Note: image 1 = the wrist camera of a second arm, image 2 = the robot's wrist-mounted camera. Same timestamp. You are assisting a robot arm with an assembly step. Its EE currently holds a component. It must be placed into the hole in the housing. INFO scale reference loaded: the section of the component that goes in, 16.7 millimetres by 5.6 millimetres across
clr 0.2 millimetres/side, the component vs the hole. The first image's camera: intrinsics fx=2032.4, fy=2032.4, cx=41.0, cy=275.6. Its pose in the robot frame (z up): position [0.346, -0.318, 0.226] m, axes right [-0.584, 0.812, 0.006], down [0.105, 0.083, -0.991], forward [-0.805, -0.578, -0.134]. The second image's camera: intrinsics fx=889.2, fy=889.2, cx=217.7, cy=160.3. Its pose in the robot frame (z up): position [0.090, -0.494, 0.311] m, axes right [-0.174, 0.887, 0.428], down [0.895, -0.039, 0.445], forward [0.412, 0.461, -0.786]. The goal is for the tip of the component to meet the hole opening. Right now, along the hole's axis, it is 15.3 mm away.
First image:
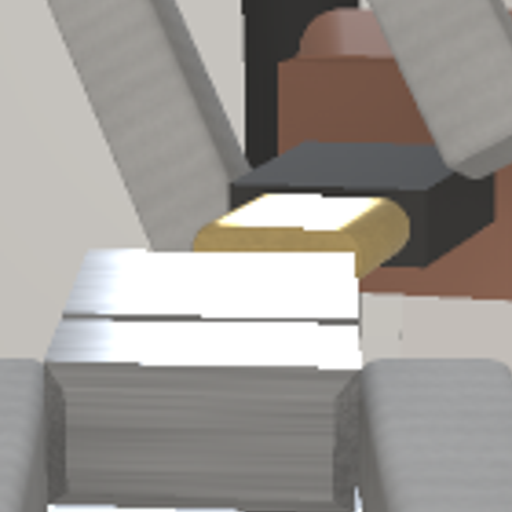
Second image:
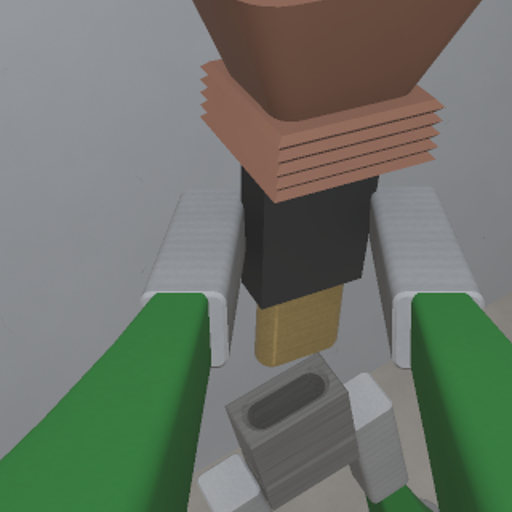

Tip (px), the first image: (276, 255)
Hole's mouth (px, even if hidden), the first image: (219, 314)
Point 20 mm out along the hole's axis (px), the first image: (230, 248)
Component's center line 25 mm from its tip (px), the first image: (348, 211)
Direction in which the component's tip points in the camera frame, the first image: [-0.40, 0.19, -0.90]
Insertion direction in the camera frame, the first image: [-0.13, 0.29, -0.95]
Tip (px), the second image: (295, 347)
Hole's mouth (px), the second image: (285, 398)
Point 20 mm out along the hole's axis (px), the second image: (270, 342)
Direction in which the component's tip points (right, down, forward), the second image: [-0.01, 0.83, 0.55]
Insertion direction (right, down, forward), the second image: [0.19, 0.69, 0.70]
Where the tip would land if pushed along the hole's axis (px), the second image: (306, 389)
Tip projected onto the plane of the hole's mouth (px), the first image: (271, 306)
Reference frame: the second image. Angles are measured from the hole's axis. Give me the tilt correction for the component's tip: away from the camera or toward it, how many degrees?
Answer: Away from the camera, 9.9°
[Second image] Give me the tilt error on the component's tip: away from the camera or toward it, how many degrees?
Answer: Toward the camera, 9.9°
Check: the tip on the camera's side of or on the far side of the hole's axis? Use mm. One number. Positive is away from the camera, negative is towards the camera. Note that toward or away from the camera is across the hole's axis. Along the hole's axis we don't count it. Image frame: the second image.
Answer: 1
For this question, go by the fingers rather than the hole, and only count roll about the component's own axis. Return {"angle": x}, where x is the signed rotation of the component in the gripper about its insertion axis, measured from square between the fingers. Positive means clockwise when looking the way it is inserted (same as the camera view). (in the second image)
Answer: {"angle": -29.1}
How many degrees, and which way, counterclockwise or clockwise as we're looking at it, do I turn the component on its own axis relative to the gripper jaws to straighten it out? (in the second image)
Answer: 29.1 degrees clockwise
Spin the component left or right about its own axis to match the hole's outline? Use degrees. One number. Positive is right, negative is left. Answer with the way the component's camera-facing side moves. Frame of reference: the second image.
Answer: 1.8
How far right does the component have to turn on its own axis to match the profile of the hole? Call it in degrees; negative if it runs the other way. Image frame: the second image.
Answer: 1.8
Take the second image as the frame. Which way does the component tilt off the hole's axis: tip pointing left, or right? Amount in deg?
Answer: 13.4 degrees left
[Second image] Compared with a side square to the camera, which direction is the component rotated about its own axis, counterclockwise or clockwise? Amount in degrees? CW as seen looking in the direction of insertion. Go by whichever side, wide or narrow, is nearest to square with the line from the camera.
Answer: 32.5 degrees counterclockwise
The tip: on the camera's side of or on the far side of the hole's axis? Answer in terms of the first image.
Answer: Camera's side
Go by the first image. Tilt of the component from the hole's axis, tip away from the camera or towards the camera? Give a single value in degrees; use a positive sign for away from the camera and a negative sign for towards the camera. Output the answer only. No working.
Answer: -3.3
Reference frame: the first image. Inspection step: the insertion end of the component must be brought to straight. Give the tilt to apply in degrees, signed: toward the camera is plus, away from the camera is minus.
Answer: -3.3°
